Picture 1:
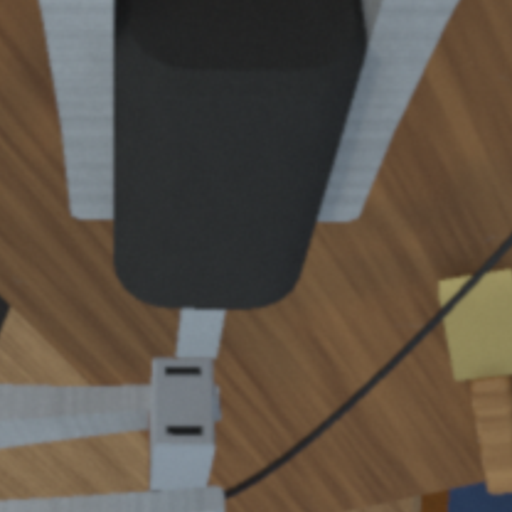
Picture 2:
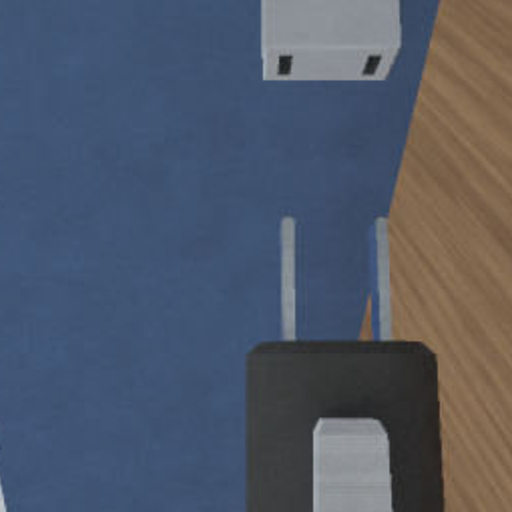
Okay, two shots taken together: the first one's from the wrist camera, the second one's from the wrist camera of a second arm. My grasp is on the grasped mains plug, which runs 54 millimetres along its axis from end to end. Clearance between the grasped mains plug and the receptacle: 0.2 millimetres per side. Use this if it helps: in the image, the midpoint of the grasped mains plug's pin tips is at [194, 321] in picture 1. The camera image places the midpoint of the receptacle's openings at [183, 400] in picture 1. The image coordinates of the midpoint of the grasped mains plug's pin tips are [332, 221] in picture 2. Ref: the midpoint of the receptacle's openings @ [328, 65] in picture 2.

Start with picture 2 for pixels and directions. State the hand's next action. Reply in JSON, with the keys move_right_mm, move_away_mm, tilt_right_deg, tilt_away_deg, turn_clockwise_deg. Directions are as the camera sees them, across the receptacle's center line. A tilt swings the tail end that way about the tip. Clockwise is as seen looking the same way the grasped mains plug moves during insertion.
{"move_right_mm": 0.0, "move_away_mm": 0.0, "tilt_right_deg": 0, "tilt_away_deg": 0, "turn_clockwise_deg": 0}
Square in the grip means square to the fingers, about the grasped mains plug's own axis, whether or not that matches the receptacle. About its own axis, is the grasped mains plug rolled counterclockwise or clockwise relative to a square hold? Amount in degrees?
0°
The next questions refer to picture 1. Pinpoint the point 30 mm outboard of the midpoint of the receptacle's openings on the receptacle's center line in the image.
[198, 295]
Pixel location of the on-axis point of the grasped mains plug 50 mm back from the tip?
[235, 34]
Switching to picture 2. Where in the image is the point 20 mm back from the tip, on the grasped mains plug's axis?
[335, 366]
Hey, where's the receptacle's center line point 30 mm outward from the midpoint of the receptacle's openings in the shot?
[333, 267]
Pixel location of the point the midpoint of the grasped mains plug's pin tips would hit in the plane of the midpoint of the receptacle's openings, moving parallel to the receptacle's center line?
[328, 65]
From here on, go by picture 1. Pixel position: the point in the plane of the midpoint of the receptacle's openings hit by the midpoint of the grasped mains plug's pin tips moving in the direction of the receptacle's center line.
[183, 400]
